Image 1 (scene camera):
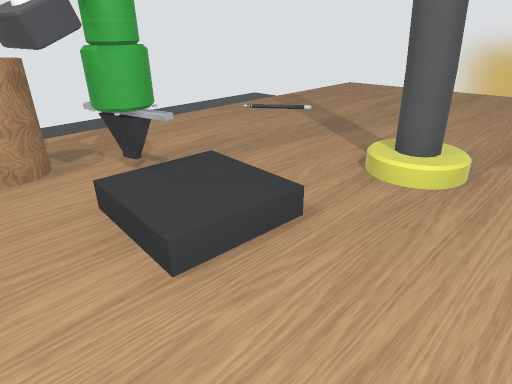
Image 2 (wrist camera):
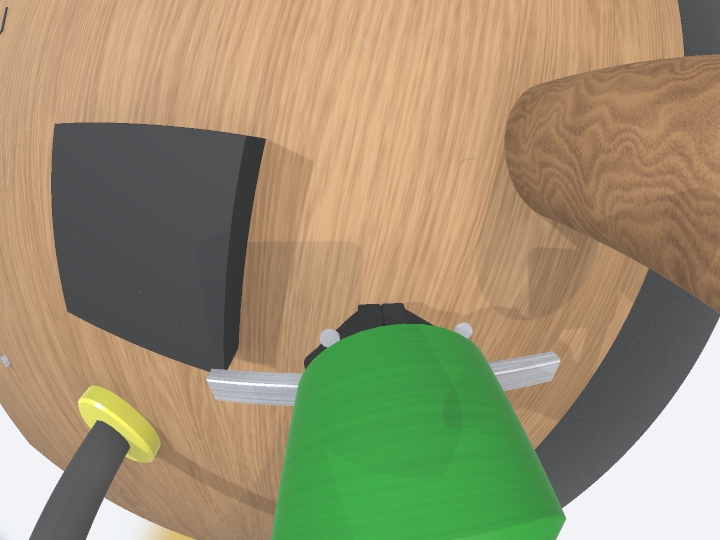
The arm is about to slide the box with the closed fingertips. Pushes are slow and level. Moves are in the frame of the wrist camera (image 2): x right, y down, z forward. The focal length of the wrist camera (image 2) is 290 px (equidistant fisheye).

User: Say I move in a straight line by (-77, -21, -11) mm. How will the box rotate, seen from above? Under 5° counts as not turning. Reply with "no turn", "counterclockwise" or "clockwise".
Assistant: no turn

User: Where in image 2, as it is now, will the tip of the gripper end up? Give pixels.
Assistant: (201, 261)

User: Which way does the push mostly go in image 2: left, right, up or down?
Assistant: left

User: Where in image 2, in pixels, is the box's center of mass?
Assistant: (133, 239)

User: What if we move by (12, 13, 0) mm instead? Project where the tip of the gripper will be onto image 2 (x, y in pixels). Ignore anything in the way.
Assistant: (408, 339)
